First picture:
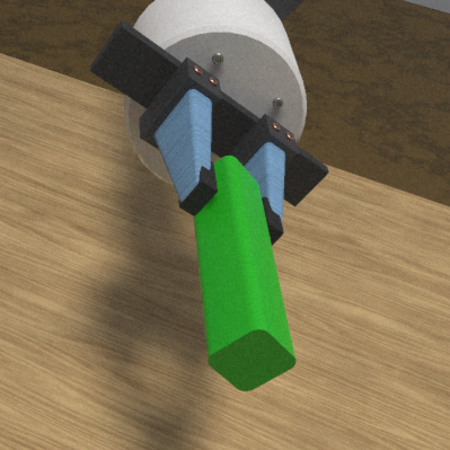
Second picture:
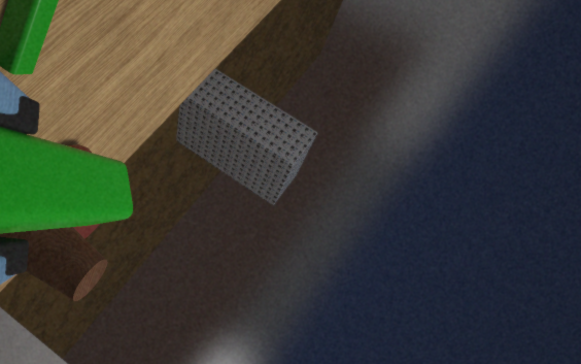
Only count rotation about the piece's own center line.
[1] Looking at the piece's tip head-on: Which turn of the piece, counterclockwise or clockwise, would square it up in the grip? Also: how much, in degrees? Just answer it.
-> counterclockwise, 14.2°

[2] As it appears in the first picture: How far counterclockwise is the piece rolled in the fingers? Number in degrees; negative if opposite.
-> -14.2

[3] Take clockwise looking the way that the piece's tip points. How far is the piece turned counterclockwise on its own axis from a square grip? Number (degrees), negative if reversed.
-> +14.2

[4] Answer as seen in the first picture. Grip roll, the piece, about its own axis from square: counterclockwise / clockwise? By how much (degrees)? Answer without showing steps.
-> clockwise, 14.2°
